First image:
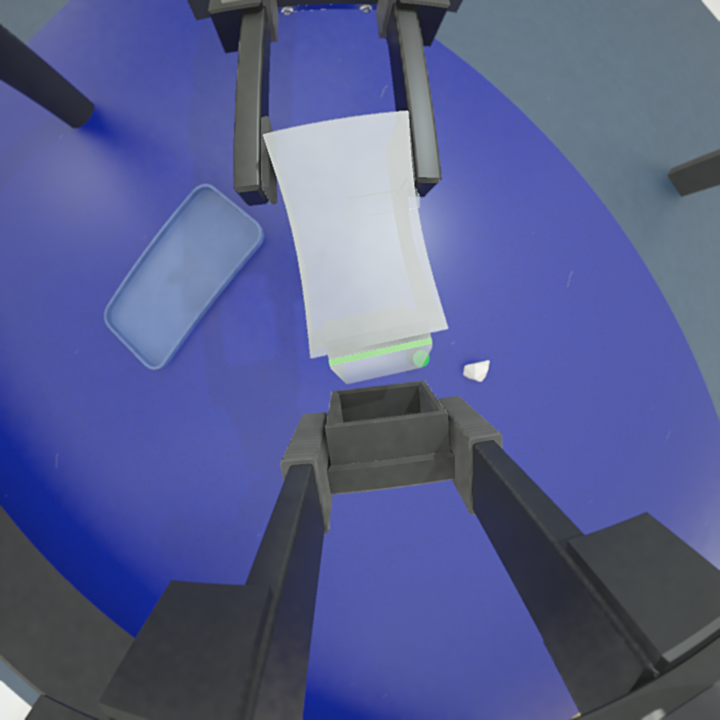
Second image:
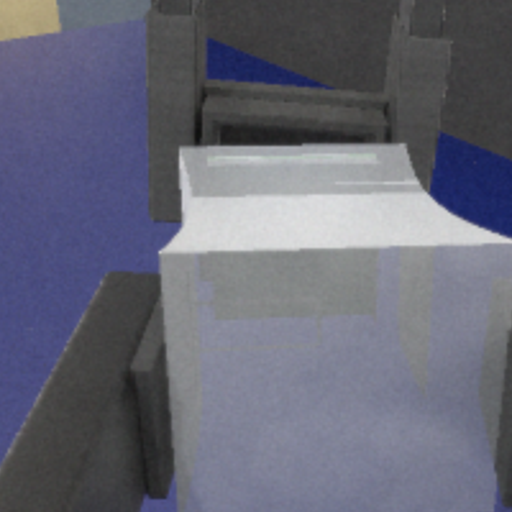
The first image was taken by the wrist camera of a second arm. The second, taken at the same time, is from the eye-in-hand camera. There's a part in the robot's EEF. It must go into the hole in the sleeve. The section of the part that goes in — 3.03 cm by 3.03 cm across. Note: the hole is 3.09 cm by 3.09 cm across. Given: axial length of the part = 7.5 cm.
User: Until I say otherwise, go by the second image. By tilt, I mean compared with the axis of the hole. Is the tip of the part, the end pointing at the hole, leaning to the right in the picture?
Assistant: No

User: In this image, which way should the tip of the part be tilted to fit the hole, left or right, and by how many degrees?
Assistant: Right, 5 degrees

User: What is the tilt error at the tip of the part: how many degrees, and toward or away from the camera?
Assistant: 5° away from the camera

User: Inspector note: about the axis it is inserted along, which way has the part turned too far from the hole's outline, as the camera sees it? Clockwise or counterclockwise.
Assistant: counterclockwise

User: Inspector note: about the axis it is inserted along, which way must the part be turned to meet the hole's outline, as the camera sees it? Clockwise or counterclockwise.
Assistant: clockwise

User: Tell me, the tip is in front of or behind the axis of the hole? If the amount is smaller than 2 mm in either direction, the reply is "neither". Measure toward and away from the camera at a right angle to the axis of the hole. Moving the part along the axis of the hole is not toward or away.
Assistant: neither
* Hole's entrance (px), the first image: [382, 400]
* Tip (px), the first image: [378, 364]
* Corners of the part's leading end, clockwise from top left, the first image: [341, 361], [404, 348], [421, 367], [346, 384]
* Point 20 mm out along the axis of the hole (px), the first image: [376, 343]
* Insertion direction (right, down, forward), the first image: [0.11, 0.97, 0.21]
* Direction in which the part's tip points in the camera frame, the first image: [0.19, 0.93, 0.30]
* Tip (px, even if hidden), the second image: [289, 227]
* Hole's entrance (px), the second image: [289, 206]
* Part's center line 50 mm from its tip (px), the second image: [317, 318]
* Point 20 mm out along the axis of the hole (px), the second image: [288, 240]
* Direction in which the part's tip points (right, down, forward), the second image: [-0.13, -0.40, 0.91]
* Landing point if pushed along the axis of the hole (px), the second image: [289, 206]
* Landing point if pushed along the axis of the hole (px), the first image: [382, 400]
